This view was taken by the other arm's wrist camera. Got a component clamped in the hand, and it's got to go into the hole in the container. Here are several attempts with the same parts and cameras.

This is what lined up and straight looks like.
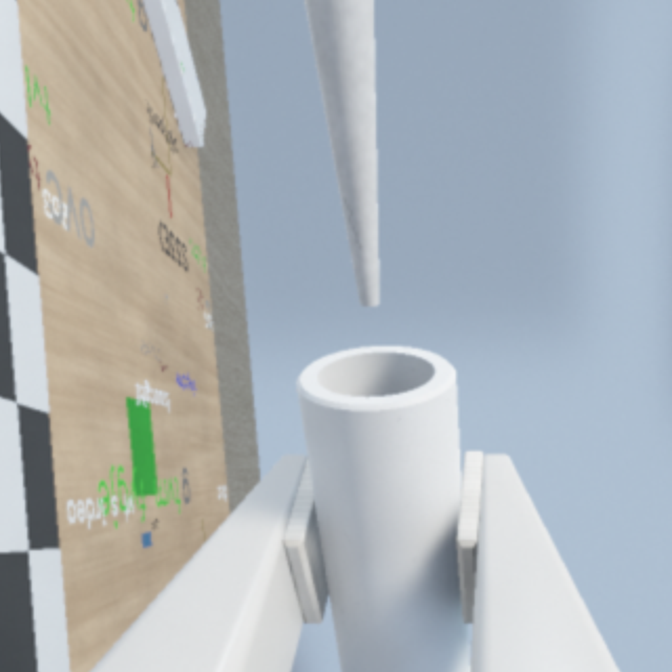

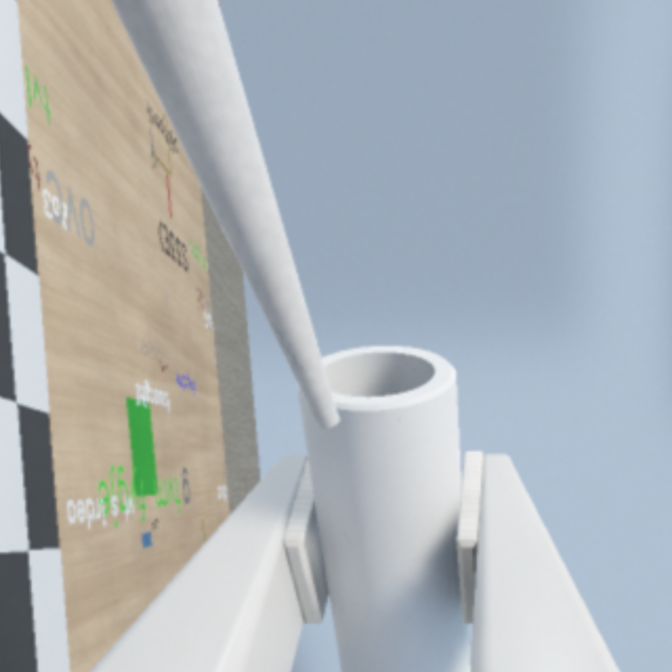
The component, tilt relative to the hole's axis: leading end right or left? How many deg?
right, 12°

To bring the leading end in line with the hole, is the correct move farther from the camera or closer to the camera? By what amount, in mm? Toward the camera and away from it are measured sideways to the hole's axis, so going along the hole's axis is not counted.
farther, 12.7 mm
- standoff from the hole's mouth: 1.2 mm

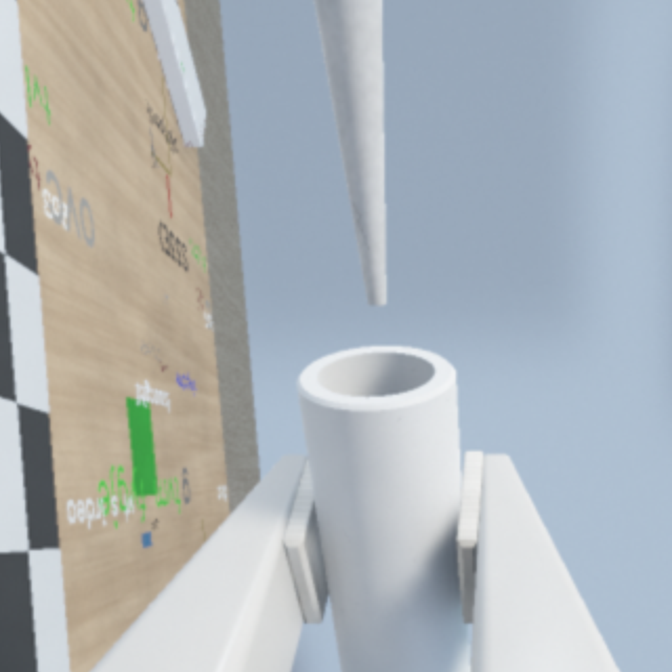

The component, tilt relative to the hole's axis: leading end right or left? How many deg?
0°

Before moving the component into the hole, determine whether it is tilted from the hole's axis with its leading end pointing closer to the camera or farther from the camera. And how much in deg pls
0°

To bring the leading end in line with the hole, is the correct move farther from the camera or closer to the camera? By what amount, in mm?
closer, 3.5 mm
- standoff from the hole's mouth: 5.6 mm

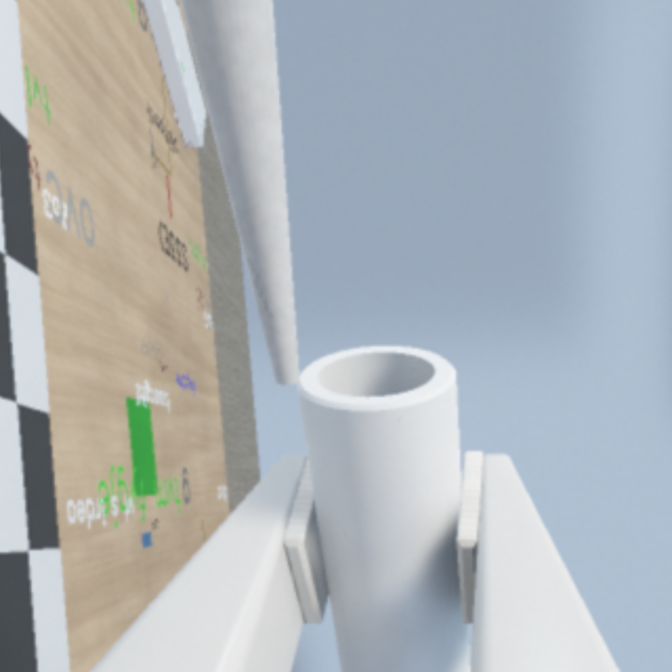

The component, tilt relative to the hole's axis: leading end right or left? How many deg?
0°

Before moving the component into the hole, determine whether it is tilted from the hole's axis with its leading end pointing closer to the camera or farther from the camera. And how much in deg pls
0°

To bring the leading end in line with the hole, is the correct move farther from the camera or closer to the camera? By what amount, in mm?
farther, 15.4 mm
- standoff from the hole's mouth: 6.3 mm

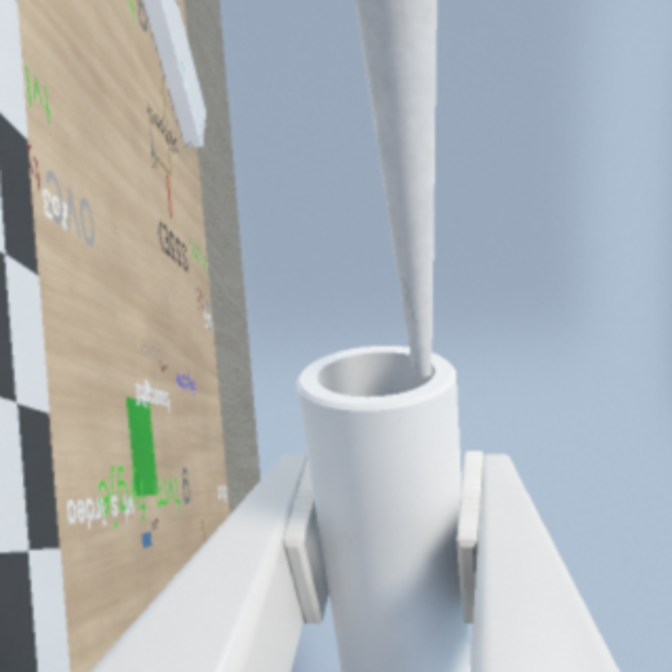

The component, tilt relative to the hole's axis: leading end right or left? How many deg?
0°

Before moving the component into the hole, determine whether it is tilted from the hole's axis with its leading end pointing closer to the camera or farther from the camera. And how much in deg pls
0°

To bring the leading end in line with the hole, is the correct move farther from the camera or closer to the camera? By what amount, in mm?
farther, 1.1 mm
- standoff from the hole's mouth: 0.1 mm

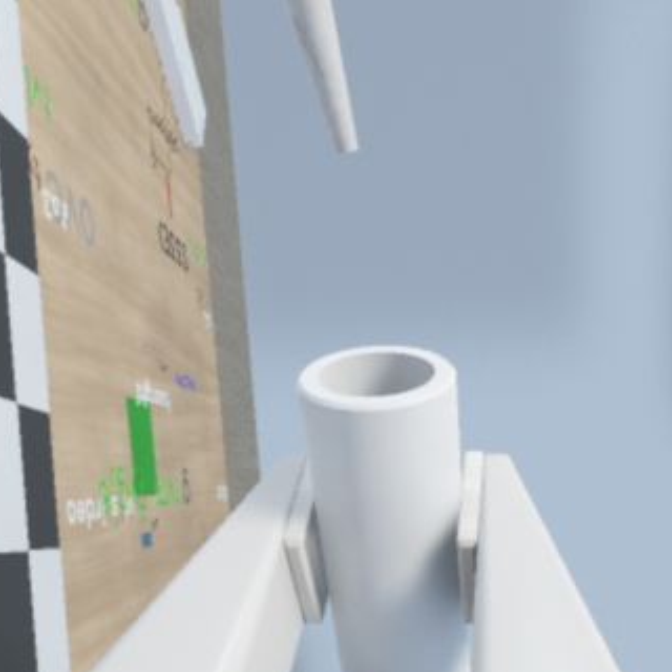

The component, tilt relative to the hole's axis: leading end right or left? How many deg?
right, 9°

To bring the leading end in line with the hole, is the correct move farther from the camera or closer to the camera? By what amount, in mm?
farther, 4.6 mm
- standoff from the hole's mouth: 20.3 mm

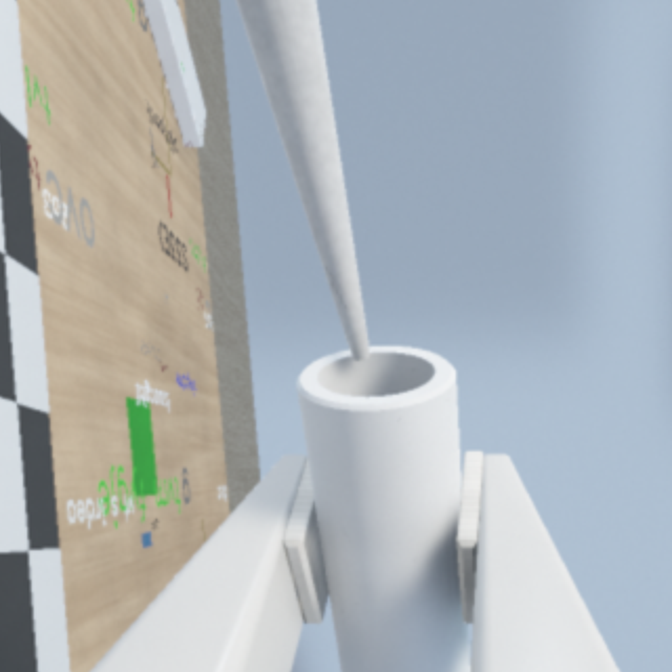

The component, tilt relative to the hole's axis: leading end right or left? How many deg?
right, 7°

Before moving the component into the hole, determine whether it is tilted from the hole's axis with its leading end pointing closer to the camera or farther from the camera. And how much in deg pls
closer, 2°

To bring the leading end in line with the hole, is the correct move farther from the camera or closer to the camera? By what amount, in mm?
closer, 3.7 mm
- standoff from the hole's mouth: 0.3 mm

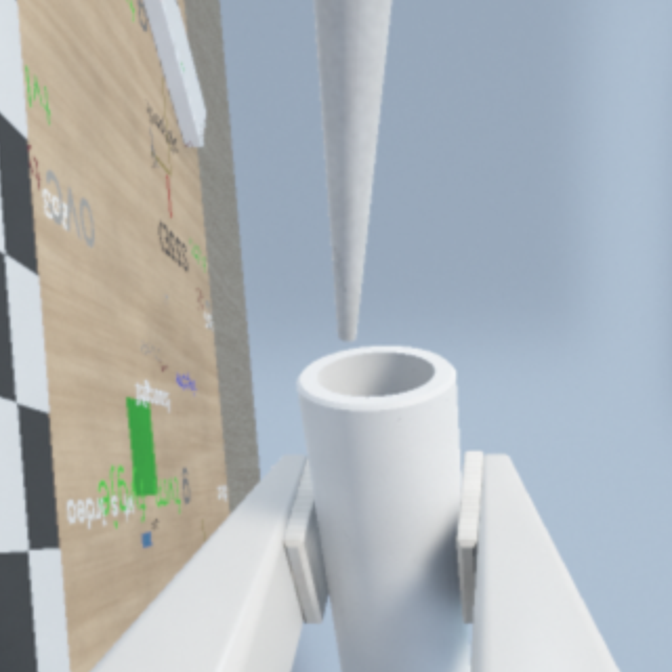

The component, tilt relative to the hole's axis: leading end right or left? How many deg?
left, 7°

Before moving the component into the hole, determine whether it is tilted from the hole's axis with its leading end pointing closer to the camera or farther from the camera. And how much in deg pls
farther, 7°

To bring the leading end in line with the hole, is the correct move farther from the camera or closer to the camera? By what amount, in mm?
closer, 4.9 mm
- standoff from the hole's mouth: 1.9 mm
